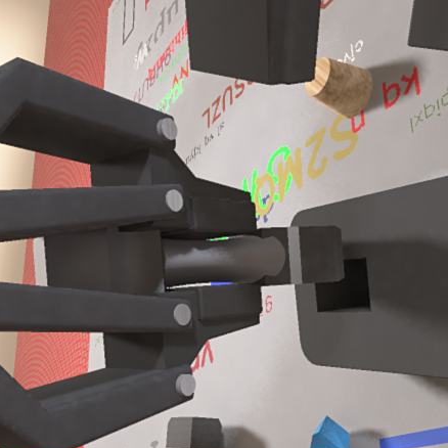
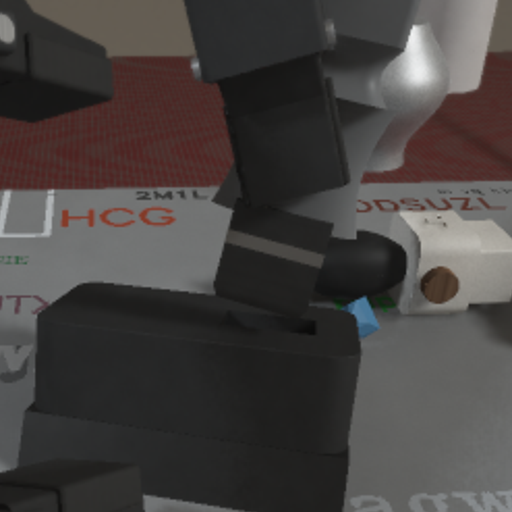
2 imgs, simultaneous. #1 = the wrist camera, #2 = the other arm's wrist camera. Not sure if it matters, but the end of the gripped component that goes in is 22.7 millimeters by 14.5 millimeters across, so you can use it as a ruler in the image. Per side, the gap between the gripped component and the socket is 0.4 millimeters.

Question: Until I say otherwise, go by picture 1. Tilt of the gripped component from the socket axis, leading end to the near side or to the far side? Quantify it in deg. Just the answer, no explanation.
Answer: 10° to the near side

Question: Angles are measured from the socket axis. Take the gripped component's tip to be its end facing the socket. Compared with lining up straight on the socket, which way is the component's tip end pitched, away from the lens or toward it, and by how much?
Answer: Toward the lens, 10°

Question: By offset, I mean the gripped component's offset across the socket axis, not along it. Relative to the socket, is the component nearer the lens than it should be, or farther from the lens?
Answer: Nearer

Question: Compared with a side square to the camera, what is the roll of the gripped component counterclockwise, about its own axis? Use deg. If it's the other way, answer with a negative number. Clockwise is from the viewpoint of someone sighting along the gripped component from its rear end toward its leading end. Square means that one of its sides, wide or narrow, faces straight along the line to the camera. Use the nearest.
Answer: 3

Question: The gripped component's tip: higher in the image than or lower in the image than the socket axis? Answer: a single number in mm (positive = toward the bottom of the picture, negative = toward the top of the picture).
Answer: -8.9

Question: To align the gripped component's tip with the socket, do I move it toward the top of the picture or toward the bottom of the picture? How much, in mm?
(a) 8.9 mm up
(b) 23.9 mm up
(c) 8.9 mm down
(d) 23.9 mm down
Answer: c

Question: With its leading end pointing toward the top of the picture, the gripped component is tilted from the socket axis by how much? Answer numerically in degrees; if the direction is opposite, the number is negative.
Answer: -2

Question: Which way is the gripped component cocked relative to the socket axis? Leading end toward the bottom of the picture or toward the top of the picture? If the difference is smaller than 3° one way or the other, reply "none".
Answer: none
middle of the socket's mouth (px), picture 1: (340, 286)
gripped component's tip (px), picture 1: (323, 256)
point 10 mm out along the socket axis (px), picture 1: (313, 289)
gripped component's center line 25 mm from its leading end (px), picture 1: (240, 260)
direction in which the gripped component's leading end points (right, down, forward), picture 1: [0.91, -0.07, 0.40]
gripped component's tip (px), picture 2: (259, 300)
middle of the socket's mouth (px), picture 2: (269, 322)
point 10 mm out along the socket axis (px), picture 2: (274, 284)
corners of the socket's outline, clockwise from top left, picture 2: (227, 310), (316, 320), (315, 335), (220, 324)
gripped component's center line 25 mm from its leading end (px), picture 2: (288, 201)
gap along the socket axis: 7.4 mm
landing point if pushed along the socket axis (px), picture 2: (255, 329)
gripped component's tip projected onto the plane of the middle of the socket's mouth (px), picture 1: (343, 254)

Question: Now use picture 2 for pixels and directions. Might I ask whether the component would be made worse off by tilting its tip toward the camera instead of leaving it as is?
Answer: No

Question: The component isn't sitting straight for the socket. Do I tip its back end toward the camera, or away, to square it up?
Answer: Away
